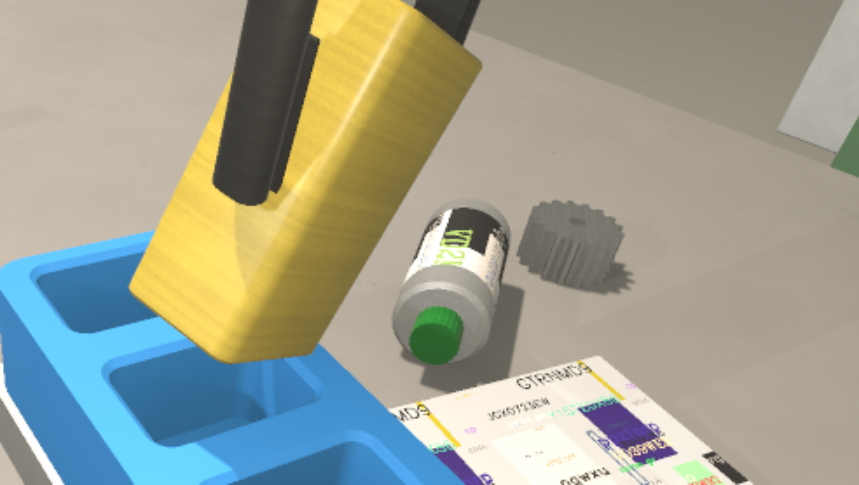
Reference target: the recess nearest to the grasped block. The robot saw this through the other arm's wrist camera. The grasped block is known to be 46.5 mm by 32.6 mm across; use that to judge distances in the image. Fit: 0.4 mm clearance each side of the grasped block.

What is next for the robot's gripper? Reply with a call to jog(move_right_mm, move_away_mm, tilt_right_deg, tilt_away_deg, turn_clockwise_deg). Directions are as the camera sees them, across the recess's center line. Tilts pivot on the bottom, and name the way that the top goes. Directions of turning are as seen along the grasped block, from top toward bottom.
jog(-1.1, 1.6, -21, -16, 19)
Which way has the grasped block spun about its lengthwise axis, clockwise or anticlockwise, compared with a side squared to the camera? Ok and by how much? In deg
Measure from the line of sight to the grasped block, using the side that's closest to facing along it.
clockwise, 26°
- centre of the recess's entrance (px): (213, 379)
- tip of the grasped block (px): (223, 324)
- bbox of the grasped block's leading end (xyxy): [124, 289, 311, 365]
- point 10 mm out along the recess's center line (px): (216, 348)
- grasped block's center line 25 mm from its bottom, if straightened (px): (234, 233)
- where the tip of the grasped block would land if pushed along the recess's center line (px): (217, 383)
